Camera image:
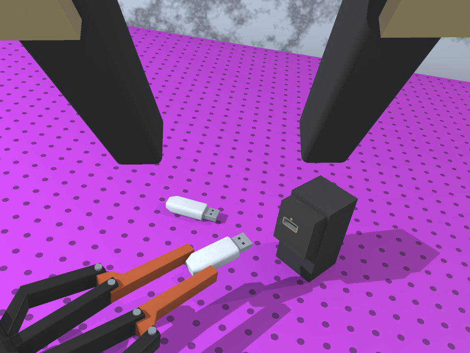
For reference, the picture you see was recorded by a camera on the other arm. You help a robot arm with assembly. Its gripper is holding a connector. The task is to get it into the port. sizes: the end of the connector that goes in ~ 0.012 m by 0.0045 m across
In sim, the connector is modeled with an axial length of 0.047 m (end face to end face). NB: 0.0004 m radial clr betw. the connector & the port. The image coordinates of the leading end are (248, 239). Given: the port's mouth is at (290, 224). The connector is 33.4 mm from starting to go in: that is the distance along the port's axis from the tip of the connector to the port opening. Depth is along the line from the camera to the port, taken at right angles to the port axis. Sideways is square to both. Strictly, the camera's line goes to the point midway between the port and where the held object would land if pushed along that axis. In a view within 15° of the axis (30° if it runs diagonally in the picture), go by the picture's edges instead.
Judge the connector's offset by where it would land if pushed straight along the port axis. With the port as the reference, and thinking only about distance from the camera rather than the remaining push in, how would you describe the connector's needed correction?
Closer to the camera

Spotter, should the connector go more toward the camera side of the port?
Yes

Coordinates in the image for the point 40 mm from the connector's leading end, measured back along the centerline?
(198, 264)

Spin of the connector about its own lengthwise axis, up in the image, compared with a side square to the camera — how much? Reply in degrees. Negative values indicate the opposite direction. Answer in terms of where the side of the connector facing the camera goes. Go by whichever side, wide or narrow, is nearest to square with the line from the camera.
34

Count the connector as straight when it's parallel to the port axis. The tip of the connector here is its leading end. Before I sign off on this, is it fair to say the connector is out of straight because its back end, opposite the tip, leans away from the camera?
Yes

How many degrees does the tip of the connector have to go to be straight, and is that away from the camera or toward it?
14°, away from the camera

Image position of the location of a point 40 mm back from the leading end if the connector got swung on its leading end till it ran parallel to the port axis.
(204, 264)

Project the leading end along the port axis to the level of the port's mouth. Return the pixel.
(279, 221)

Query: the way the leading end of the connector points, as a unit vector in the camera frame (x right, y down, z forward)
[0.84, -0.36, 0.40]
